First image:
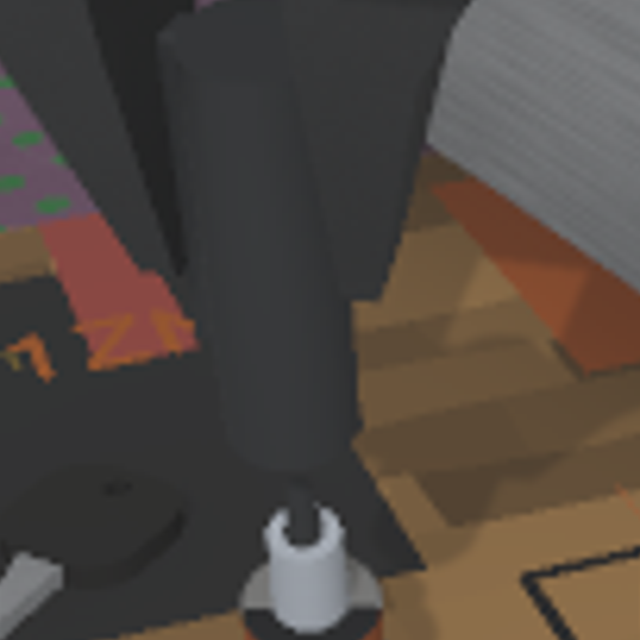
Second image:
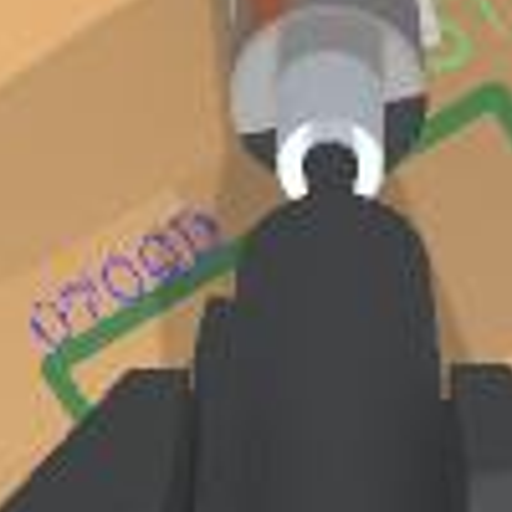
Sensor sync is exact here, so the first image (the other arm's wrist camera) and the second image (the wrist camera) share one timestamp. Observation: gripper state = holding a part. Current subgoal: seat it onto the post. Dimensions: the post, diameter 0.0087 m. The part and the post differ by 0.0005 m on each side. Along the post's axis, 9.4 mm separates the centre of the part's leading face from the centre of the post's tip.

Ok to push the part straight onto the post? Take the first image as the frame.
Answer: Yes. It's lined up and straight, so guide it straight on.
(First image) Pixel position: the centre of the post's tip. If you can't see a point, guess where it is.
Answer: (299, 484)
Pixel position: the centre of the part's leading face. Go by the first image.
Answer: (292, 422)
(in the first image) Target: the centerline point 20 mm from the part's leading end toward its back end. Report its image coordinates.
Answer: (278, 276)
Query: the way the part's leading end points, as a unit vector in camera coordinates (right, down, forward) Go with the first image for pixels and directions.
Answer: [0.05, 0.61, 0.79]
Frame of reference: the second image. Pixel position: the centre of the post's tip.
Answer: (331, 214)
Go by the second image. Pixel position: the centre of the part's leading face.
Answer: (333, 277)
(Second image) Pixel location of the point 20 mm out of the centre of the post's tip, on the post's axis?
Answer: (335, 354)
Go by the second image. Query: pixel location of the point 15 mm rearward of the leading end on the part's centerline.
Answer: (336, 390)
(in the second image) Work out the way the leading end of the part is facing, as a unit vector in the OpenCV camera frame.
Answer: [-0.02, -0.55, 0.84]
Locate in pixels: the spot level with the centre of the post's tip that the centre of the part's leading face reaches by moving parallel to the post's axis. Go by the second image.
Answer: (331, 214)
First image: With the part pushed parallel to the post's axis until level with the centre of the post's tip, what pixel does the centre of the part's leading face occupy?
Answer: (299, 484)
